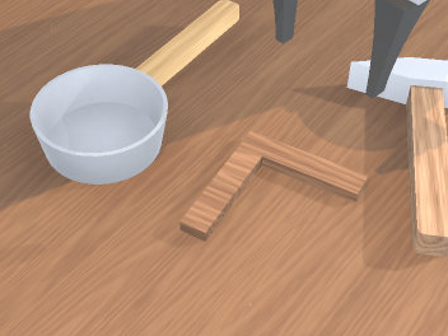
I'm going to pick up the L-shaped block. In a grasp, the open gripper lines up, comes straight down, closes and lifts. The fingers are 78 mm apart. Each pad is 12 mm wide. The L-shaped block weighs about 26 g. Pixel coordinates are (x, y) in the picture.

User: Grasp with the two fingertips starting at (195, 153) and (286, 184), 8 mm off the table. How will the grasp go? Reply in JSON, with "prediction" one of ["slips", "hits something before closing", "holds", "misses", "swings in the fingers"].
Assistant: {"prediction": "holds"}
